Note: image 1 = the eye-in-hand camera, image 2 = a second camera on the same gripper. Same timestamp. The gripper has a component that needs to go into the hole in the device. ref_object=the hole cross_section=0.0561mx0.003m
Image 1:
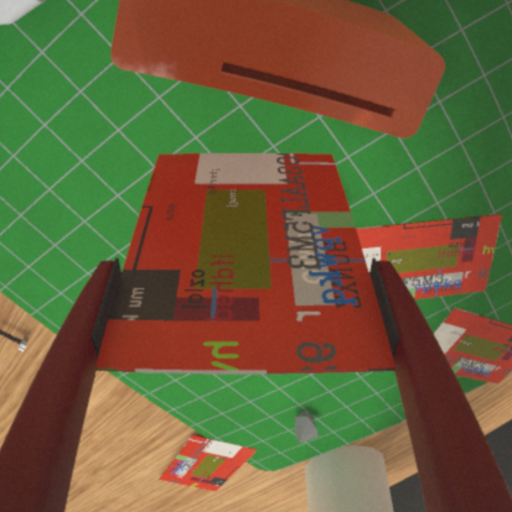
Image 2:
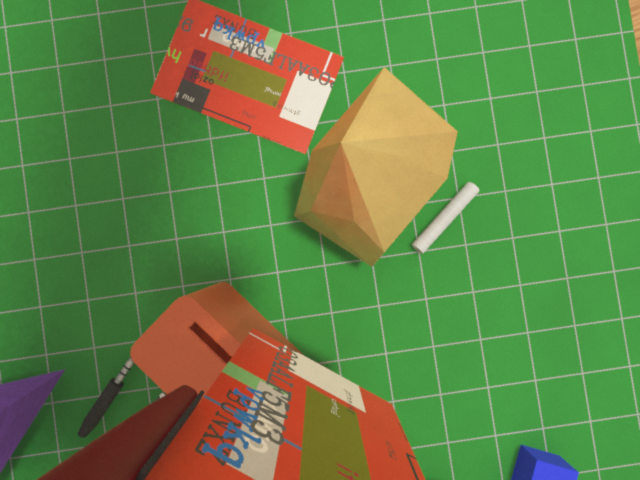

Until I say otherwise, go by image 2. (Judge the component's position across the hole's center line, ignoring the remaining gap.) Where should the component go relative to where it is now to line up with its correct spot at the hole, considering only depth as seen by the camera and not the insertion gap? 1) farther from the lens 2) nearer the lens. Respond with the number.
1
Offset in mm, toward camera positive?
13.3 mm
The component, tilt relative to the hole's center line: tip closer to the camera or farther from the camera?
closer
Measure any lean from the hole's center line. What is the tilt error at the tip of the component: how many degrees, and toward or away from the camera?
2° toward the camera
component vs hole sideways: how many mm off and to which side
24.1 mm, right
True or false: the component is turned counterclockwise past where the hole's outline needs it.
True
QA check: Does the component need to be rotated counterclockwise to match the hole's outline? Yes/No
No
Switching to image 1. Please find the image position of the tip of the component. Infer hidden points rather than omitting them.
[245, 154]
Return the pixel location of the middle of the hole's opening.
[311, 89]
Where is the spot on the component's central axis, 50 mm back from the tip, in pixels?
[245, 250]
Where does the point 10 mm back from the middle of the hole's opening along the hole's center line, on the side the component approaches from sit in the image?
[315, 101]
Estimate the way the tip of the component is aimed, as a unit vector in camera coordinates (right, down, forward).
[0.00, -0.61, 0.79]
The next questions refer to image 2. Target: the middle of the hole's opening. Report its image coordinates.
[247, 378]
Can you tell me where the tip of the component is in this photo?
[321, 366]
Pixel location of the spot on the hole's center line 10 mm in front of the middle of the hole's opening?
[241, 389]
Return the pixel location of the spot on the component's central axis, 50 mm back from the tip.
[324, 451]
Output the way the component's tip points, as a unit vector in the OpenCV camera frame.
[0.00, 0.00, 1.00]
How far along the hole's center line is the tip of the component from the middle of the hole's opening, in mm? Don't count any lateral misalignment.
7.6 mm
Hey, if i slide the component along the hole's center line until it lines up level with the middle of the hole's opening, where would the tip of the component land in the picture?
[321, 360]
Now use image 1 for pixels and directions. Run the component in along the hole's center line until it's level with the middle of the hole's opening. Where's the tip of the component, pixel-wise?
[245, 143]
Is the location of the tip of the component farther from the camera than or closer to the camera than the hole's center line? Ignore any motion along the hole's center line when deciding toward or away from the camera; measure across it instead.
farther
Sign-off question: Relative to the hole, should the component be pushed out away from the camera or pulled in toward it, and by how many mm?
In toward the camera, 14.8 mm
